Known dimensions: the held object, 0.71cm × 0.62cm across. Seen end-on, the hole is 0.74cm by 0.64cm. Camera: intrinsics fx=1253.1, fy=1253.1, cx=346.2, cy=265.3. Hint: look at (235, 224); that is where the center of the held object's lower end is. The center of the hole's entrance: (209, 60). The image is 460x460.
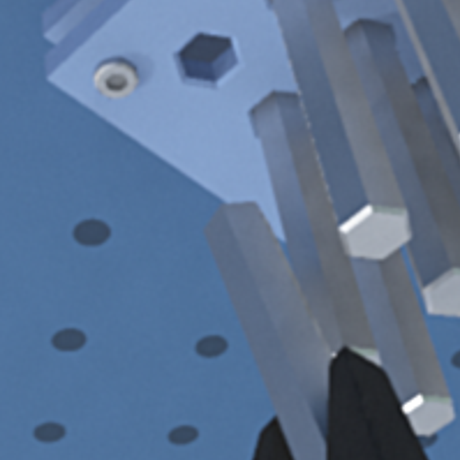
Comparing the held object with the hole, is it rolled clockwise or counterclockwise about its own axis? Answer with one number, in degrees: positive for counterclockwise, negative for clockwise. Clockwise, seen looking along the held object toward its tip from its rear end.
11

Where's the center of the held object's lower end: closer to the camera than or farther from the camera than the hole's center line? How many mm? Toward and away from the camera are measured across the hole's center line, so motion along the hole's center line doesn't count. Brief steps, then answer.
Tip at (235, 224), hole at (209, 60)
Gap along the axis ≈ 25.1 mm
Pushed straight in, it lands at (204, 80)
Its miss has a component of 18.3 px farther from the camera
Scale that way ≈ 7.03 px/mm
Offset = 18.3 / 7.03 = 2.6 mm
Answer: Farther, 2.6 mm

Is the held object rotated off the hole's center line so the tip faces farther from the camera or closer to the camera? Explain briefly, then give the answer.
Tip at (235, 224)
20 mm back along its center line: (290, 349)
If it were straight, that would be at (266, 370)
The difference has a component of 12.7 px closer to the camera
At about 7.04 px/mm, that's 12.7 / 7.04 = 1.8 mm
Its rear end leans asin(1.8 / 20) = 5° that way, so its tip points farther from the camera
Answer: Farther

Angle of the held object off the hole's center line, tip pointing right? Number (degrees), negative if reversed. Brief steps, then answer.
Tip at (235, 224)
20 mm back along its center line: (290, 349)
If it were straight, that would be at (266, 370)
The difference has a component of 27.4 px right
At about 10.9 px/mm, that's 27.4 / 10.9 = 2.5 mm
Its rear end leans asin(2.5 / 20) = 7° that way, so its tip points left
Answer: -7
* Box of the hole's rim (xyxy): [179, 35, 238, 84]
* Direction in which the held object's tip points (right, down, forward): [-0.32, -0.60, 0.74]
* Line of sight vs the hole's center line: 36°
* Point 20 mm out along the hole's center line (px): (233, 171)
